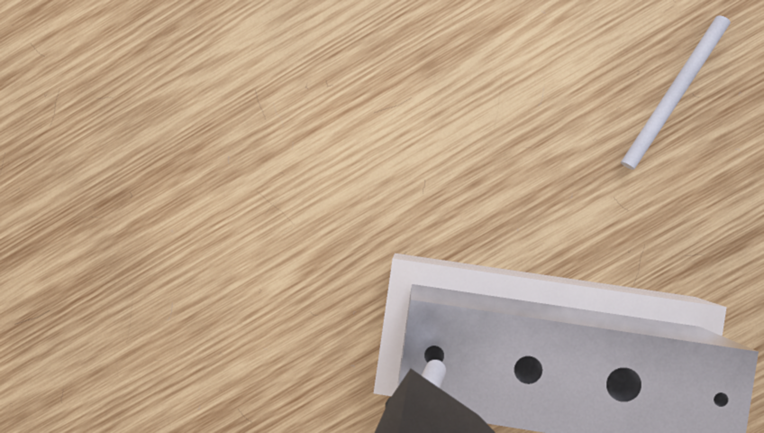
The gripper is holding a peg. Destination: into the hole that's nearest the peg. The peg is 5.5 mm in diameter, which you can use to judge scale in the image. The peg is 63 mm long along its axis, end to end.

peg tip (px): [435, 369]
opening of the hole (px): [434, 355]
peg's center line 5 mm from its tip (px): [432, 376]
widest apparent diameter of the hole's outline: 20 px
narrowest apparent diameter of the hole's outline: 20 px
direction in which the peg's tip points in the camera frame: [0.24, -0.09, 0.97]

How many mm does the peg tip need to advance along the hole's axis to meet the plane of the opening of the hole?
Hard to tell when looking along the axis: about 0 to 15 mm. A side view would help.
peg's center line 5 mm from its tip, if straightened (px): [436, 375]
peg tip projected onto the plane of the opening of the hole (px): [434, 358]

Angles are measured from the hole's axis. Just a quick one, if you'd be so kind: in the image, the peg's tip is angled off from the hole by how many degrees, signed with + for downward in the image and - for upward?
-4°

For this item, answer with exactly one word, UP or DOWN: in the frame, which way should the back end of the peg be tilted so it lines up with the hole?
UP

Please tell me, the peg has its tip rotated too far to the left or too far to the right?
Too far to the right.

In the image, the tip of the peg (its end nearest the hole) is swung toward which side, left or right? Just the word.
right

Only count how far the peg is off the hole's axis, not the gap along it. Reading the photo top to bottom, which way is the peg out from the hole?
Toward the bottom

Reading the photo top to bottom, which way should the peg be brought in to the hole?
Toward the top
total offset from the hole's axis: 0.9 mm
